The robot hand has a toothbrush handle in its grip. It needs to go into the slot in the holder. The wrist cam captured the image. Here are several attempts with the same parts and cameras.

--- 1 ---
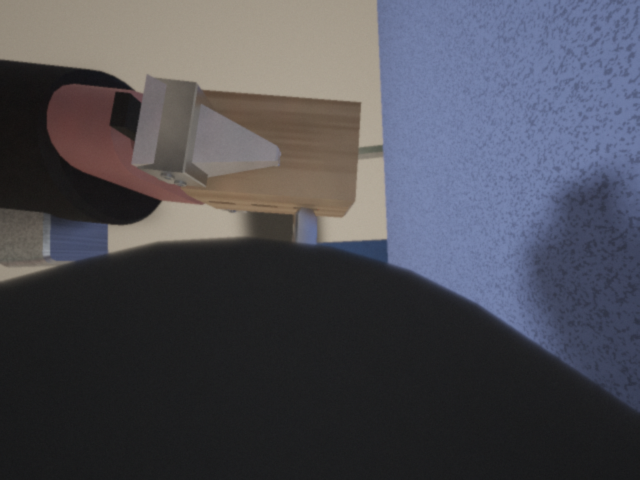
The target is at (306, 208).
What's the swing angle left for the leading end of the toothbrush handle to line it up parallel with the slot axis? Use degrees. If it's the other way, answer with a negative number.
-2.1
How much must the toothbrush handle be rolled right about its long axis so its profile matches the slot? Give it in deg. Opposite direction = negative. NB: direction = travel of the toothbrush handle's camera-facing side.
-29.6
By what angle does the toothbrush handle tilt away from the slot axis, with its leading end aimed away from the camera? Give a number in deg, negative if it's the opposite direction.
4.4
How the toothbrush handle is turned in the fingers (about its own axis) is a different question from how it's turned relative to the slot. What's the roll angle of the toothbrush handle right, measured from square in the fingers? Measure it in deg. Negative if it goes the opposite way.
29.6
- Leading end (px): (306, 208)
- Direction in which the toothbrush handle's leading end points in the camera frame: [0.03, -0.99, 0.15]

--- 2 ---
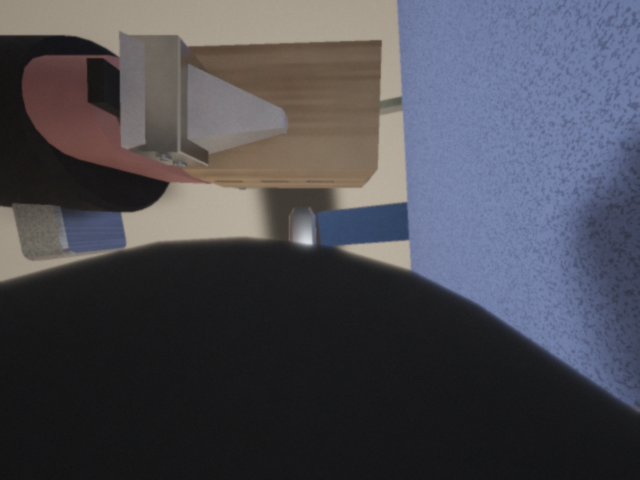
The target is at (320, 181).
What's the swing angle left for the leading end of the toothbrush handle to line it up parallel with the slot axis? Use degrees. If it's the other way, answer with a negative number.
-1.7
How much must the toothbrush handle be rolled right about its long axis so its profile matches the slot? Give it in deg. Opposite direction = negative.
-4.3
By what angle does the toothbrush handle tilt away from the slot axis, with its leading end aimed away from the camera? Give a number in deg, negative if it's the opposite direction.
3.4
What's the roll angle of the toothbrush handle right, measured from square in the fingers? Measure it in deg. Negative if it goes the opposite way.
0.0
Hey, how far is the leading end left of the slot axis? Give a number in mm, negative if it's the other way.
8.4
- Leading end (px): (301, 207)
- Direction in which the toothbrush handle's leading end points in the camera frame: [-0.02, -1.00, -0.01]

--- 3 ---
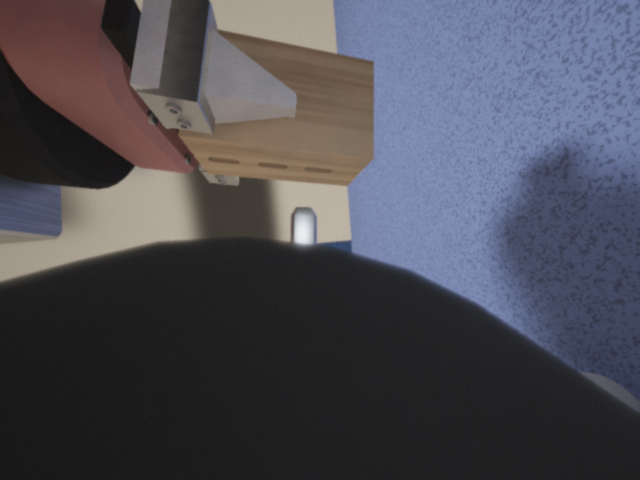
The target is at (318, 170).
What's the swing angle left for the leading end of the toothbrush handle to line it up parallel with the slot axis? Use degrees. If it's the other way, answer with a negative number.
-1.0
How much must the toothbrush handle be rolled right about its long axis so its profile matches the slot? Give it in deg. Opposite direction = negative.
-1.2
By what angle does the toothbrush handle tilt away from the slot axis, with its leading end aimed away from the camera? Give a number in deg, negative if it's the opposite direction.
-6.4
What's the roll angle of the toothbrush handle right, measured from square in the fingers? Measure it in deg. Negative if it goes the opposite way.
11.3
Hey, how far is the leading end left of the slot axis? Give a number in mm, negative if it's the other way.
6.1
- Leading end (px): (303, 207)
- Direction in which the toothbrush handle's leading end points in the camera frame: [0.01, -1.00, -0.01]

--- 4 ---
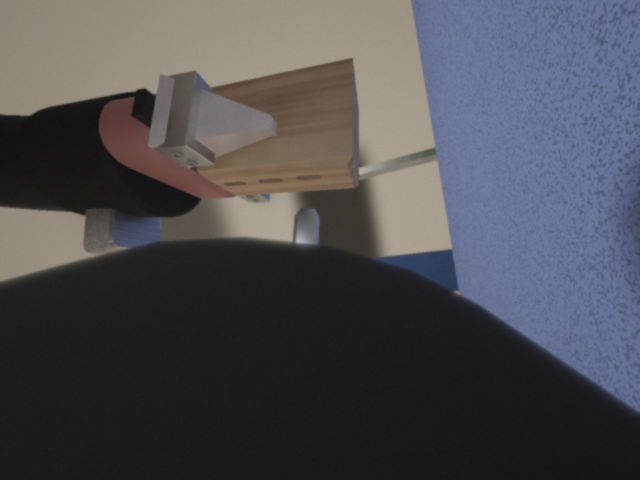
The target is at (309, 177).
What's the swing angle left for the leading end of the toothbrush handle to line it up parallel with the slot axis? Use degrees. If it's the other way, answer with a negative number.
1.3
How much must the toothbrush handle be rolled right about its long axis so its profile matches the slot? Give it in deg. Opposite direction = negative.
-15.5
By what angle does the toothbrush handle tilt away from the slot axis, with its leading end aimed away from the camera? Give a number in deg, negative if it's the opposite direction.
0.8
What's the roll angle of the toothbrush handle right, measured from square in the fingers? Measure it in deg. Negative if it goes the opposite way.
0.0
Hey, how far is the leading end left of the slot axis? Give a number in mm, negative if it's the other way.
0.5
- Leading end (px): (307, 208)
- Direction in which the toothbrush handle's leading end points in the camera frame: [0.05, -0.99, 0.16]

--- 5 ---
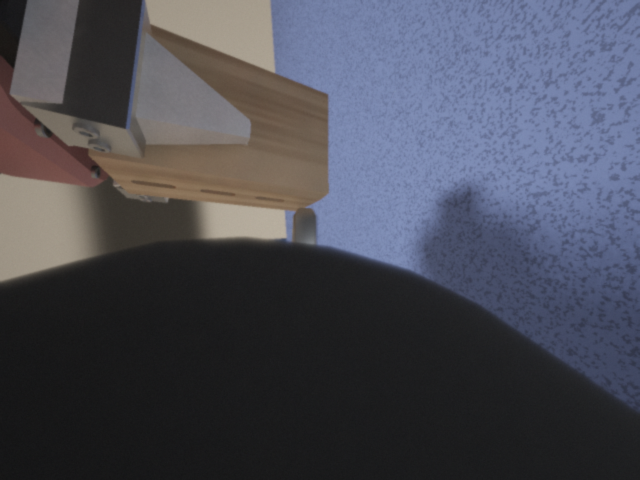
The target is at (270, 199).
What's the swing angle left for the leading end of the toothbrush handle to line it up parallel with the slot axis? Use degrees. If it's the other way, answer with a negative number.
2.0
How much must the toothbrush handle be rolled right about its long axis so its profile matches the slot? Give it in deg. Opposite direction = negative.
20.4
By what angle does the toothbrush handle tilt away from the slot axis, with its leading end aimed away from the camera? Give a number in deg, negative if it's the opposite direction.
3.1
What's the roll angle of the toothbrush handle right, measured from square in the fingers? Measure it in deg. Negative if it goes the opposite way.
6.4
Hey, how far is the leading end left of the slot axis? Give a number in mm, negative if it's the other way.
-16.4
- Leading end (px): (305, 208)
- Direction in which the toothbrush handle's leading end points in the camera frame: [0.03, -0.99, 0.15]

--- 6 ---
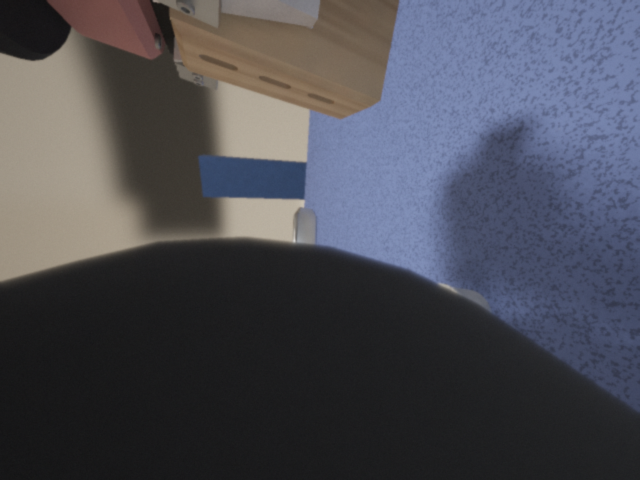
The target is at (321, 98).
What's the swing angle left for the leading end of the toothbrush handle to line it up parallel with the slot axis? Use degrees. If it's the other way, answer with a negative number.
-5.6
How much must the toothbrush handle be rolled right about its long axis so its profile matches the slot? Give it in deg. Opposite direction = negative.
-1.4
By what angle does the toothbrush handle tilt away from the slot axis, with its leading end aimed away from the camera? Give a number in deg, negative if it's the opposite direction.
21.4
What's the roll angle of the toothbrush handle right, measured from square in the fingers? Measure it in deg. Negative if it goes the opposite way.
26.5
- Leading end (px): (305, 208)
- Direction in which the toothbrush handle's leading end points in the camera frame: [0.03, -0.99, 0.15]

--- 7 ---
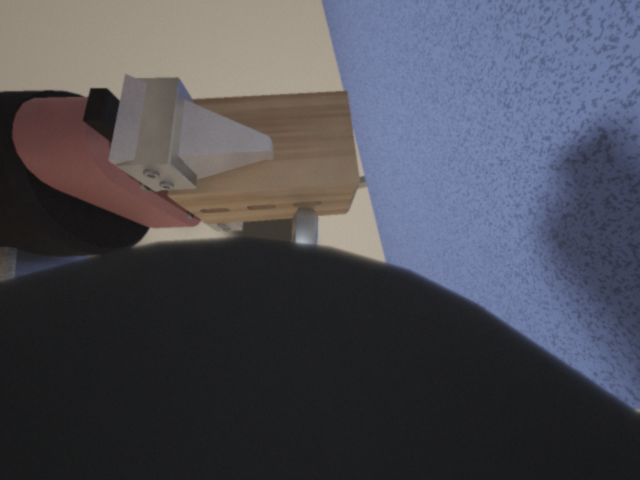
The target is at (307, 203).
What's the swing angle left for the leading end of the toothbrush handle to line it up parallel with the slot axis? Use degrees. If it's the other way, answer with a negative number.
6.2
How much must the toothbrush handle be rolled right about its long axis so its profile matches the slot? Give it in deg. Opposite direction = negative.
-6.3
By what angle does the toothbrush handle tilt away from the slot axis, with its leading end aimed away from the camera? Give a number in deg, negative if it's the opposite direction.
-5.4
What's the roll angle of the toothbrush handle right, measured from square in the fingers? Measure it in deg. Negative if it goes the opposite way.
6.3
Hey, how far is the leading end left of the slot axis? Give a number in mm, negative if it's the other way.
0.8
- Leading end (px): (305, 208)
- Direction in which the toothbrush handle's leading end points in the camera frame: [0.03, -0.99, 0.15]

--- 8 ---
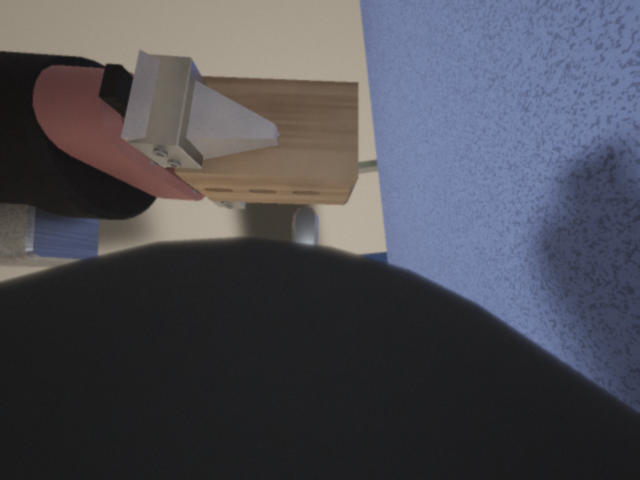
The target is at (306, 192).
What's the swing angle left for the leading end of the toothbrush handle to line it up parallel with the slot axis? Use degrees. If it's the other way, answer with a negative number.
0.0
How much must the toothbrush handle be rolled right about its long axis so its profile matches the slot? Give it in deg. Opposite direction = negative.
0.0
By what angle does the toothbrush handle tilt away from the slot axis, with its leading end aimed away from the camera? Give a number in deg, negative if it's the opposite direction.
0.0
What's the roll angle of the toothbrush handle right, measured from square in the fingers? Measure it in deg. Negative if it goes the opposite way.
0.0
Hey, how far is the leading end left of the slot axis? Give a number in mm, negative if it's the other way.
0.0
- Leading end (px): (306, 208)
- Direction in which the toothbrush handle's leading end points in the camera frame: [0.03, -0.99, 0.15]
